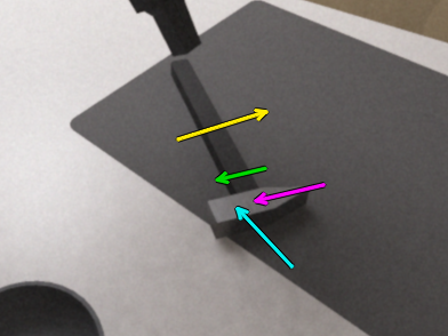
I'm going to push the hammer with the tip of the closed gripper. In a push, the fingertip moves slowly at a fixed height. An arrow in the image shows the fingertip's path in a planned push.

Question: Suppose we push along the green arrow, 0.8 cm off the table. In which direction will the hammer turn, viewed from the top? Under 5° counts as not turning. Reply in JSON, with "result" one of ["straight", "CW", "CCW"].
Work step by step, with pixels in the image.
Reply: The push goes from (265, 168) to (217, 179).
In the image, it goes mostly left.
The center of mass is at (245, 197).
The push's line passes above the center of mass.
Pushing left, above the center of mass, turns it counterclockwise.
Answer: {"result": "CCW"}
